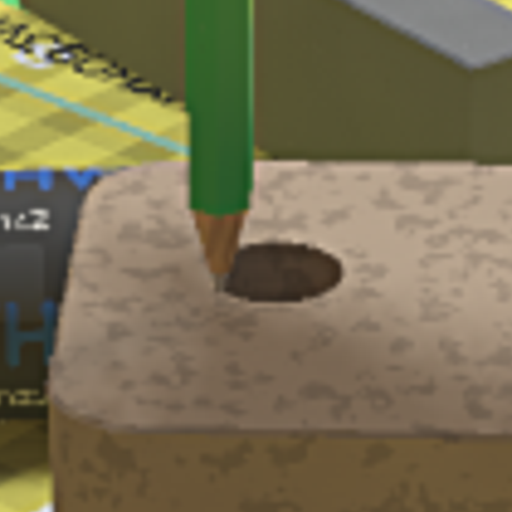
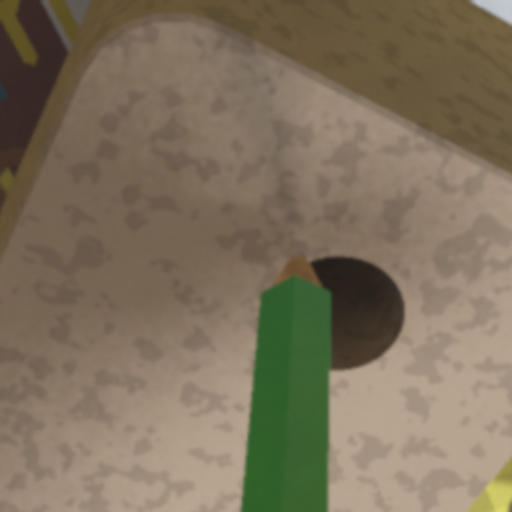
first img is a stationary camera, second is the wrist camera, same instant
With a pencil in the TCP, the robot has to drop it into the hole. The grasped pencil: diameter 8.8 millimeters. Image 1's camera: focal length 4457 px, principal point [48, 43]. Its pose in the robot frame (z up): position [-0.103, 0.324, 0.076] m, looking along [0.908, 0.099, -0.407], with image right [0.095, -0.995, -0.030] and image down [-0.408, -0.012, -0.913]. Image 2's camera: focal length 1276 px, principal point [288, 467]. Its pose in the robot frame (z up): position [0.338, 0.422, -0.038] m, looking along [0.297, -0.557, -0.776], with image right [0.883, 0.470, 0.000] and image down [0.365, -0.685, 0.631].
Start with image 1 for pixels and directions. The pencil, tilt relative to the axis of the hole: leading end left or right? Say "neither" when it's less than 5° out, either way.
neither

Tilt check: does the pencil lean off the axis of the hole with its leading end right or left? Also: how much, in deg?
left, 1°

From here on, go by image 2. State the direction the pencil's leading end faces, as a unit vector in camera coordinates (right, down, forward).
[0.03, -0.63, 0.77]

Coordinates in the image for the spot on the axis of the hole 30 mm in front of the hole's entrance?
[346, 469]

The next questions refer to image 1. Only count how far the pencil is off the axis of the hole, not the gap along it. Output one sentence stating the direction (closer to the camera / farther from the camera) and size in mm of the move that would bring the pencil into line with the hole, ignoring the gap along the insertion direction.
Move it 8.5 mm farther from the camera.

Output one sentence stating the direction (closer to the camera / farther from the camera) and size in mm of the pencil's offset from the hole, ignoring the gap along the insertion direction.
The pencil is 8.5 mm closer to the camera.

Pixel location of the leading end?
[219, 292]

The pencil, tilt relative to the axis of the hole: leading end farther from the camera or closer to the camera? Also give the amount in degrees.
farther, 2°

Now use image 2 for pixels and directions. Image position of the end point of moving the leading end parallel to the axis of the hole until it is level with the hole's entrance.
[298, 244]

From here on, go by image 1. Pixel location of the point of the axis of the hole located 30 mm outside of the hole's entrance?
[274, 48]

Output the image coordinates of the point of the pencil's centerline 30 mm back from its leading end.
[219, 68]

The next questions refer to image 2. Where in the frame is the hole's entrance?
[337, 315]

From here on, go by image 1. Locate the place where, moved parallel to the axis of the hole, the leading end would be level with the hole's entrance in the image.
[219, 304]

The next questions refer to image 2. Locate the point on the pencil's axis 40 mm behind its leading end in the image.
[288, 467]

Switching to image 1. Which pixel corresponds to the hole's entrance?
[276, 272]

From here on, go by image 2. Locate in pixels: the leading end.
[299, 252]

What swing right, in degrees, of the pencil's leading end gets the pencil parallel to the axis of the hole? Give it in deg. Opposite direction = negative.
-2

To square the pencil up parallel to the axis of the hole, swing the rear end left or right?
right

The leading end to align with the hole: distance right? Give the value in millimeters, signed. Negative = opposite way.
4.4

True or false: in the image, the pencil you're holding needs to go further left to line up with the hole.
False
